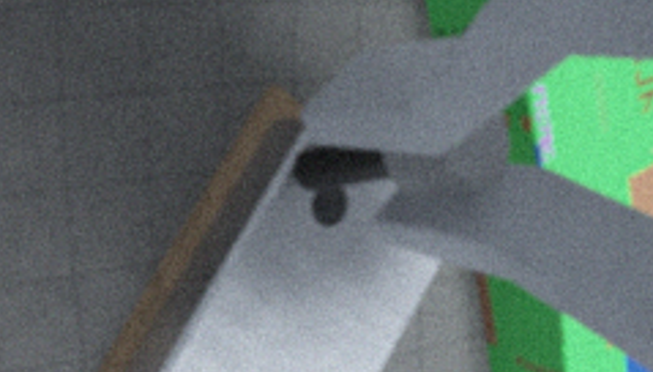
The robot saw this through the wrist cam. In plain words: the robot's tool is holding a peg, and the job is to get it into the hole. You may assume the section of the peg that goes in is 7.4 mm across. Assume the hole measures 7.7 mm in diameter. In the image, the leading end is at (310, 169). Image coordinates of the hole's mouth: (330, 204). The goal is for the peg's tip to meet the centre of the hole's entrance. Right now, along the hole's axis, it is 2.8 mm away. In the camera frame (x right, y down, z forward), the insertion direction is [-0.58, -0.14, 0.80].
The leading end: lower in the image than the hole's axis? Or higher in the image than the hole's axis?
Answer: Higher

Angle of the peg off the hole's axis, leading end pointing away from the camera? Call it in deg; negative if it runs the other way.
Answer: -1

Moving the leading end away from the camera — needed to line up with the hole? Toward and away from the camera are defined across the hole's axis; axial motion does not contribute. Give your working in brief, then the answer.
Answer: Leading end at (310, 169), hole at (330, 204)
Gap along the axis ≈ 2.8 mm
Pushed straight in, it lands at (301, 167)
Its miss has a component of 36.7 px toward the camera
Scale that way ≈ 4.9 px/mm
Offset = 36.7 / 4.9 = 7.5 mm
Answer: Yes

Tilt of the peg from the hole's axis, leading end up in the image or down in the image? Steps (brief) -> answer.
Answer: Leading end at (310, 169)
30 mm back along its center line: (438, 144)
If it were straight, that would be at (427, 196)
The difference has a component of 53.7 px up in the image
At about 7.2 px/mm, that's 53.7 / 7.2 = 7.5 mm
Its rear end leans asin(7.5 / 30) = 14° that way, so its leading end points down in the image
Answer: Down

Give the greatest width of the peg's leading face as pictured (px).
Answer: 45

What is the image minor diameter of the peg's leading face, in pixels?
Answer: 36

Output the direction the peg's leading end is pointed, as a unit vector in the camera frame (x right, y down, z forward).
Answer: [-0.64, 0.10, 0.76]

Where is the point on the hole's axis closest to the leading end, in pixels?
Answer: (339, 207)
